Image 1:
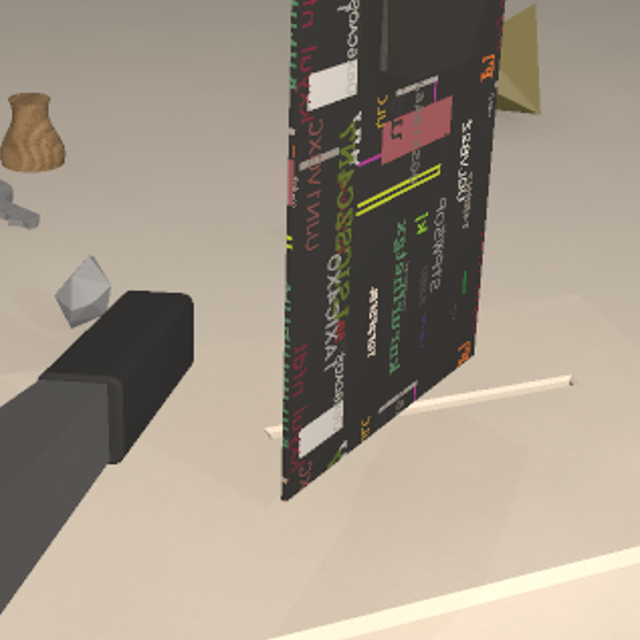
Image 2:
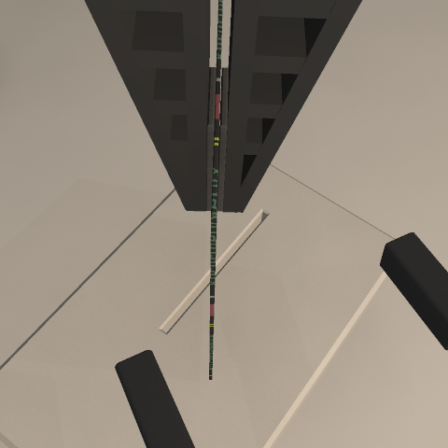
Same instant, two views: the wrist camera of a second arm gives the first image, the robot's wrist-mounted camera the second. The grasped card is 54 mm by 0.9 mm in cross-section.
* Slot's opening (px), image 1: [430, 404]
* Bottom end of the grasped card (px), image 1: [388, 420]
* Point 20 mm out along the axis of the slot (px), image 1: [439, 299]
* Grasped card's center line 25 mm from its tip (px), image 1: [396, 279]
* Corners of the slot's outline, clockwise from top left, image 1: [272, 429], [567, 377], [573, 382], [275, 435]
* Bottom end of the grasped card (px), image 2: [213, 295]
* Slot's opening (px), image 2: [217, 267]
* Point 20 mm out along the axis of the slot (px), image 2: [219, 235]
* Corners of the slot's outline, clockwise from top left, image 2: [262, 211], [266, 214], [167, 331], [162, 327]
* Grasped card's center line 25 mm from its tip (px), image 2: [214, 256]
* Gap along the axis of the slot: 2 mm
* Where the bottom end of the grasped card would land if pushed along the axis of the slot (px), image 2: [213, 299]
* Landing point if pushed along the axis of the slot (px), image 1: [387, 432]
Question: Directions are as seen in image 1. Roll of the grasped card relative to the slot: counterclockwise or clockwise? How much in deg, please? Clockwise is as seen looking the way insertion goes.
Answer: 35° counterclockwise
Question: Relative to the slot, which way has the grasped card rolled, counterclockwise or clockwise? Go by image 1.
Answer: Counterclockwise
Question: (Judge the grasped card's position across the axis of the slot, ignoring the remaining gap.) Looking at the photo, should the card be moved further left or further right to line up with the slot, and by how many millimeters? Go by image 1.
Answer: Further right, 7 mm
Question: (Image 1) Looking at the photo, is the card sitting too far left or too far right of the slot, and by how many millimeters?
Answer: Too far left, 7 mm
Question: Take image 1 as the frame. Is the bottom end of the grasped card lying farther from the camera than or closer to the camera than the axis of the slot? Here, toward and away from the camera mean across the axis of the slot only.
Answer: Closer
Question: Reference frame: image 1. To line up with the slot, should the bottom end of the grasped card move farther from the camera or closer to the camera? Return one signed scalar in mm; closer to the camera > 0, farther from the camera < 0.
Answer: -9
